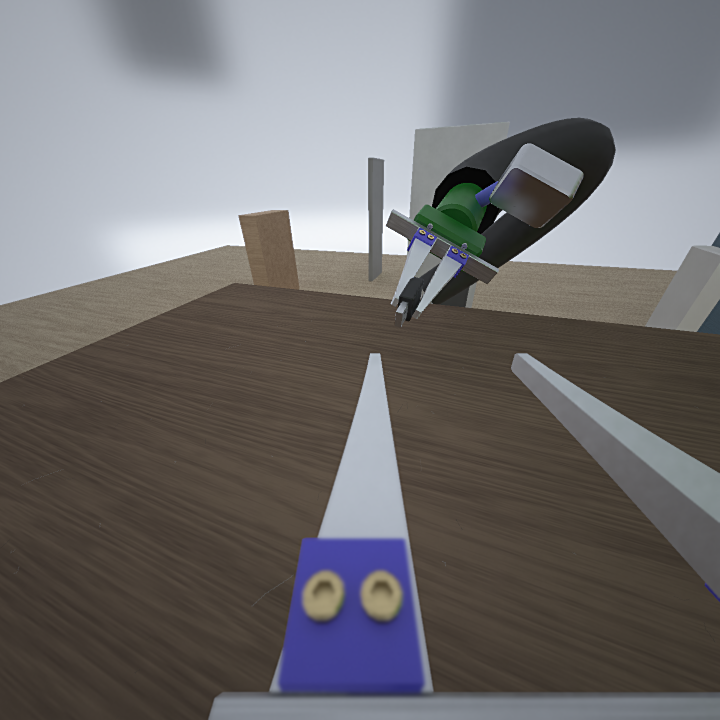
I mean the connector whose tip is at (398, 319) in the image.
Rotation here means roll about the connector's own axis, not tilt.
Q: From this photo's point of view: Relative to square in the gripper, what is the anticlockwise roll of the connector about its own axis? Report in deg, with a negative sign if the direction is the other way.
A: 18.7
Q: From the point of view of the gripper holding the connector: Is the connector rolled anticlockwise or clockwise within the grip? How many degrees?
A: Clockwise, 18.7°
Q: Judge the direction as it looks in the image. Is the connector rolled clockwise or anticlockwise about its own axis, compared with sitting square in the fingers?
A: Anticlockwise
